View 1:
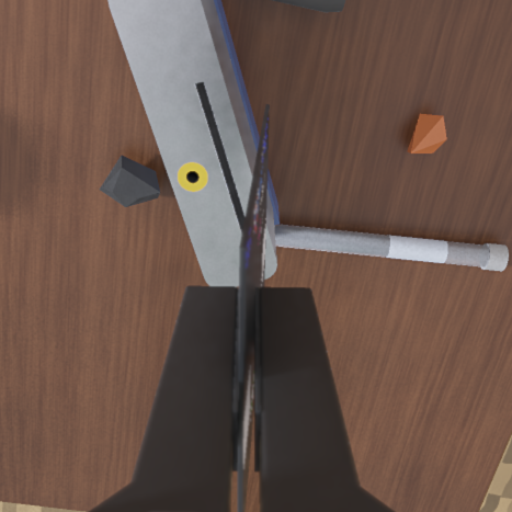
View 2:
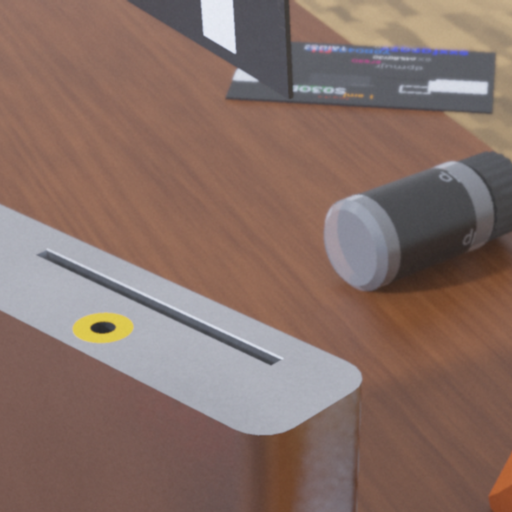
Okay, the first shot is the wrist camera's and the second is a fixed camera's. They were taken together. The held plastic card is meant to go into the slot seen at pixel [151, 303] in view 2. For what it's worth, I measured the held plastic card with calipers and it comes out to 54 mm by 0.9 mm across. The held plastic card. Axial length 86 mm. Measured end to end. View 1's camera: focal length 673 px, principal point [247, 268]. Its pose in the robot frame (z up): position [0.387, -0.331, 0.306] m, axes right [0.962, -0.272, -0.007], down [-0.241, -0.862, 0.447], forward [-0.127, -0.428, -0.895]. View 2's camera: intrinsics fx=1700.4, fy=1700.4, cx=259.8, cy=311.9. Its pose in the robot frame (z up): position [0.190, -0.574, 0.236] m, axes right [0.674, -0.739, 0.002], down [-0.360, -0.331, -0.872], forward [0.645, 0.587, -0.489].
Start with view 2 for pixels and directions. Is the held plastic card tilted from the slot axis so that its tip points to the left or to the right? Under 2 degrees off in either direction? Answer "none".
Right
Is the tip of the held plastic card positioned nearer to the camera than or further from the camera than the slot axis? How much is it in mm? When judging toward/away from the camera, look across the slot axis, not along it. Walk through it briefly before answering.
View 2: tip at [201, 45], slot at [151, 303]
View 1: tip at [265, 207], slot at [225, 168]
Let g be the gap along the axis, d the offset away from view 2's camera, and s the offset to the right in view 2
s ≈ 9.0 mm
In view 2 it looks 40.8 mm out along the axis: 0.88 g + 0.48 d - 0.01 s = 40.8
In view 1 it looks 8.9 mm out along the axis: 0.31 g - 0.88 d + 0.35 s = 8.9
Solving: g = 42.0 mm, d = 8.2 mm
Answer: 8.2 mm further
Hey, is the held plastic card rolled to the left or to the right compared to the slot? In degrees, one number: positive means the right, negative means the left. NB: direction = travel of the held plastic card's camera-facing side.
-17
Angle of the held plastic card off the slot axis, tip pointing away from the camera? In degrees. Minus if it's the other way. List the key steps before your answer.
If it were straight, the held plastic card would be seen about 70° from end-on
It's seen about 68° from end-on
Its back end leans 70 - 68 = 2° nearer to the camera, so its tip points further from the camera
Answer: 2
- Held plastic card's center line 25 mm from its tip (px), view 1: [260, 246]
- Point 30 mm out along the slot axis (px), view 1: [221, 201]
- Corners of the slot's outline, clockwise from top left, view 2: [35, 254], [46, 248], [282, 358], [270, 364]
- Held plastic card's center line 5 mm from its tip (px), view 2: [199, 15]
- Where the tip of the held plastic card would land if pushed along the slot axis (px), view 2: [204, 278]
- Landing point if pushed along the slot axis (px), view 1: [262, 159]
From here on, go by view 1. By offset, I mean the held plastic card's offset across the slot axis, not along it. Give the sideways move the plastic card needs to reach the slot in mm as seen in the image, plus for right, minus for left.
-11.8 mm
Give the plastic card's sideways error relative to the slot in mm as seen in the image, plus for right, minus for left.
+11.8 mm
